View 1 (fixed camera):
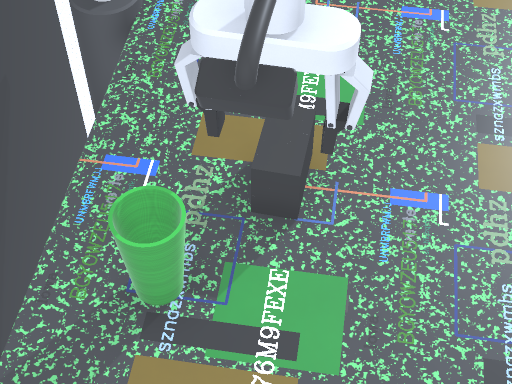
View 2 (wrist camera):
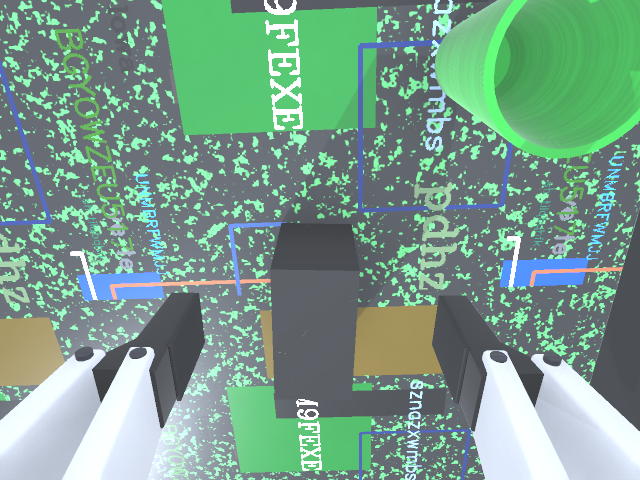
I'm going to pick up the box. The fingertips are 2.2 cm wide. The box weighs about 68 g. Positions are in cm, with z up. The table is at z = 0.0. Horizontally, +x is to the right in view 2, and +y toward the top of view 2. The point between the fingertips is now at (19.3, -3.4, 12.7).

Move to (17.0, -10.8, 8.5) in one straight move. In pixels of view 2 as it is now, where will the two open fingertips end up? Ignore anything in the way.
(194, 389) and (356, 391)

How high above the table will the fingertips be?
8.5 cm

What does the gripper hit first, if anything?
Nothing

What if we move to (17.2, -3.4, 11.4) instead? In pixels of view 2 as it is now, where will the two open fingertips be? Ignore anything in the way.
(159, 299) and (375, 301)

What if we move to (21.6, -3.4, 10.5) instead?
(270, 288) and (476, 291)

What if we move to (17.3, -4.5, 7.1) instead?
(193, 272) and (365, 274)

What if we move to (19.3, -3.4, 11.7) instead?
(208, 304) and (429, 306)

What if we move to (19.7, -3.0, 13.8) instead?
(203, 329) and (455, 332)

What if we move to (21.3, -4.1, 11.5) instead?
(260, 315) and (474, 317)

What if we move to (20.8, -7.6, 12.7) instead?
(251, 403) and (460, 405)

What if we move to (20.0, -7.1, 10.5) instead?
(238, 359) and (428, 360)
